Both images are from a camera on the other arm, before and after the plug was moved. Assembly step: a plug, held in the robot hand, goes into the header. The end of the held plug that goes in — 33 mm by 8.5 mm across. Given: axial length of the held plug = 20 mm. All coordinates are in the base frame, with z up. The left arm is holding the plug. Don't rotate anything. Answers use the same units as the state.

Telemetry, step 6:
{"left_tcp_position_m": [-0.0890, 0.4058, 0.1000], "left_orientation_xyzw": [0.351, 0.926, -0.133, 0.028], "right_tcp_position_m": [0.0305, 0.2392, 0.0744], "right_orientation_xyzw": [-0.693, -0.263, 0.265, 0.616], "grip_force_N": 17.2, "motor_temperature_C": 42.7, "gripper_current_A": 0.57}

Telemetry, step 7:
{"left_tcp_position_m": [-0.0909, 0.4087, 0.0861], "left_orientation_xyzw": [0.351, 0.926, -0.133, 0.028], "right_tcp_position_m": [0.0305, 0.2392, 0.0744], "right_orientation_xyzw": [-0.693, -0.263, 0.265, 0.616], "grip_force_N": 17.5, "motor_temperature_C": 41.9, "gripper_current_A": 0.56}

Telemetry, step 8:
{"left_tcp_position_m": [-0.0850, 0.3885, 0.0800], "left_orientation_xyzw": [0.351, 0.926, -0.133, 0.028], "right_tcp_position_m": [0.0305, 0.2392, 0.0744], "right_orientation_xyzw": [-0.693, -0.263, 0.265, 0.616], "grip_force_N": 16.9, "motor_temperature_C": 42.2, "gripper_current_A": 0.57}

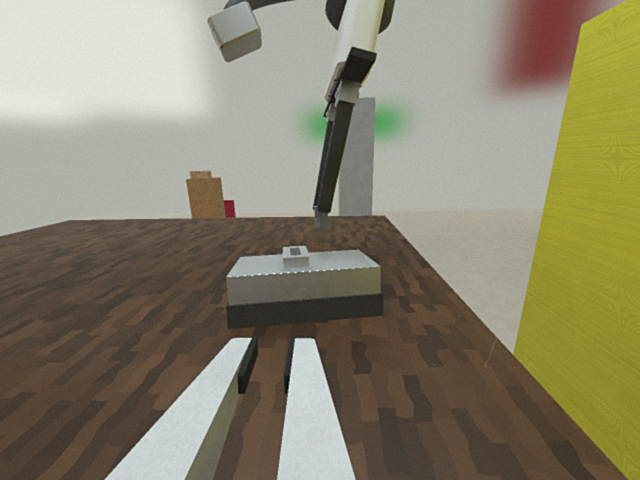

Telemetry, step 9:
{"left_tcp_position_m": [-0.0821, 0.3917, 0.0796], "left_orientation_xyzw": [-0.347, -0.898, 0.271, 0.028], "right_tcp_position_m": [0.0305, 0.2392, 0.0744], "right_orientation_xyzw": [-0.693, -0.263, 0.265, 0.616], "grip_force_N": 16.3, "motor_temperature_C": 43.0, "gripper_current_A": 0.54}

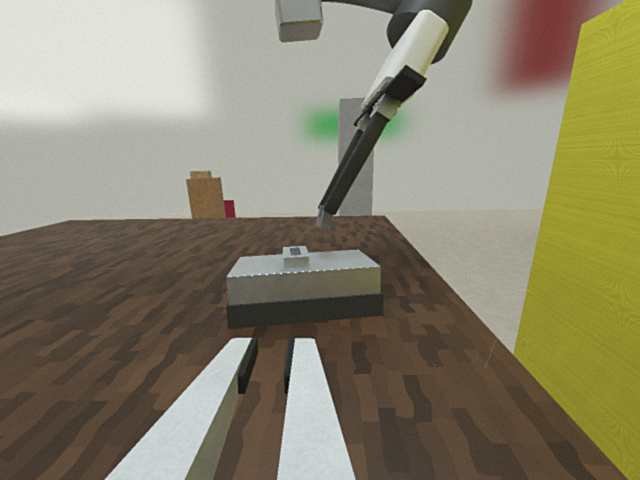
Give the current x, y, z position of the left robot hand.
[-0.0821, 0.3917, 0.0796]
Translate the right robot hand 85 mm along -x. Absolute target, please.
[-0.0545, 0.2392, 0.0744]
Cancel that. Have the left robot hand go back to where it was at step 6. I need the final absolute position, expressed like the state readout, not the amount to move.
[-0.0890, 0.4058, 0.1000]
